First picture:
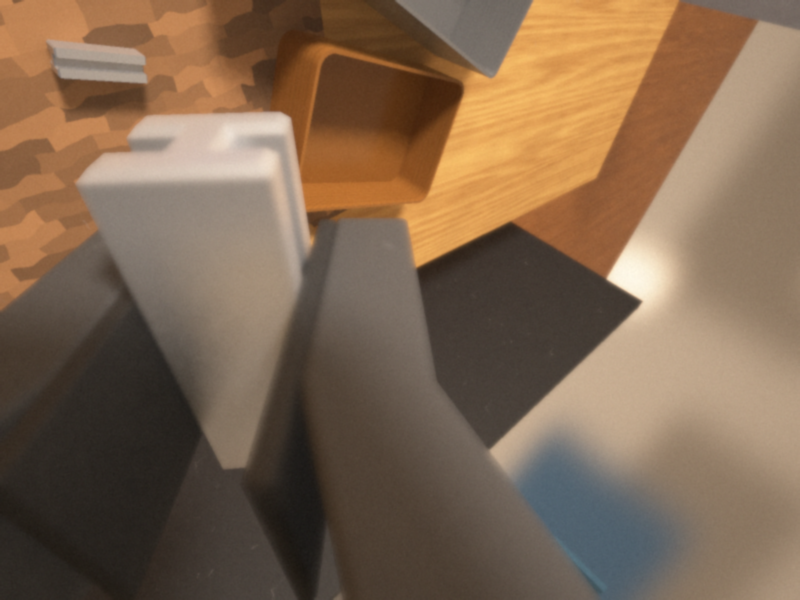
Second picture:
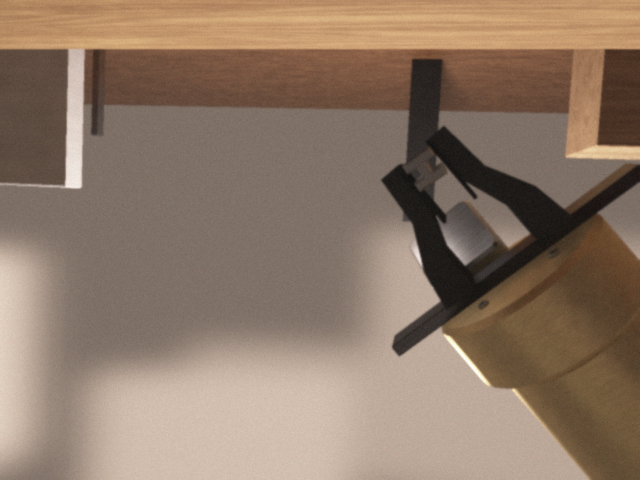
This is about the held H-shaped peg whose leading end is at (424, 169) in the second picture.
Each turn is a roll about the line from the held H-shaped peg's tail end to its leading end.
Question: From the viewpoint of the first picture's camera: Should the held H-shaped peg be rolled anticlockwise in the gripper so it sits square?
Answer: no
